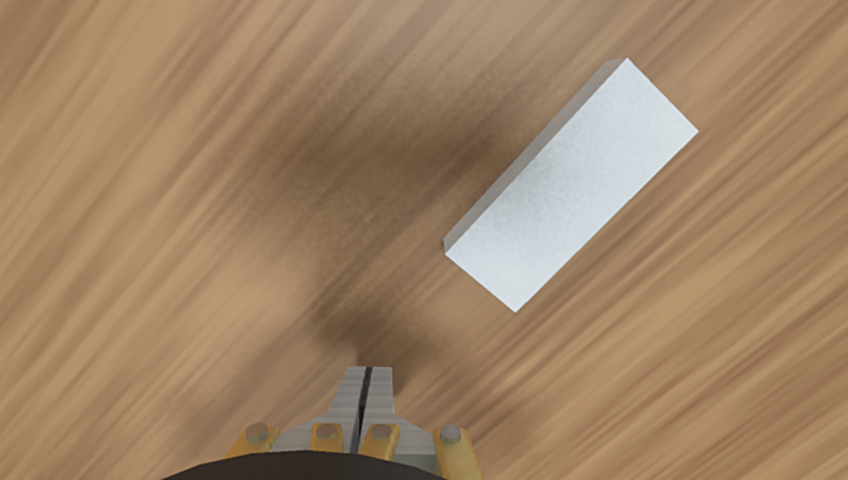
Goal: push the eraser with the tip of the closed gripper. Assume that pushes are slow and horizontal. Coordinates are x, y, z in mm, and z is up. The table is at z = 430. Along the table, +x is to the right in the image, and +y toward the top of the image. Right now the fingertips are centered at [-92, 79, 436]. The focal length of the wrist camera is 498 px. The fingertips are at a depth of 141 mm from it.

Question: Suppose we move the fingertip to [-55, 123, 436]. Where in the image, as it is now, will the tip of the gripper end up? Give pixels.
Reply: [508, 246]

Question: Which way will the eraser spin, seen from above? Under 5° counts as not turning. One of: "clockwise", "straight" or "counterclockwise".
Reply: straight
